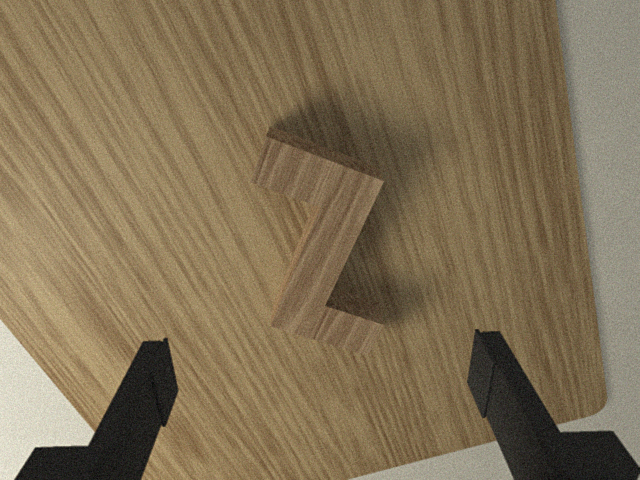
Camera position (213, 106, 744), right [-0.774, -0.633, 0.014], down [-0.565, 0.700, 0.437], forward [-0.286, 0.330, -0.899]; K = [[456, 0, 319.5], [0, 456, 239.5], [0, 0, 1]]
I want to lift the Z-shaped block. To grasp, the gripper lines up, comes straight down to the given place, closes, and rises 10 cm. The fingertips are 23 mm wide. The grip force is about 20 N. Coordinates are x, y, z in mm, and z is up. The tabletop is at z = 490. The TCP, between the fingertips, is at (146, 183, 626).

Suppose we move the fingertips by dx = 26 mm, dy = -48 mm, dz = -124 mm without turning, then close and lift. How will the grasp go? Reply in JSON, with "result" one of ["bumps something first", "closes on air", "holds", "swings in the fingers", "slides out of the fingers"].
{"result": "slides out of the fingers"}
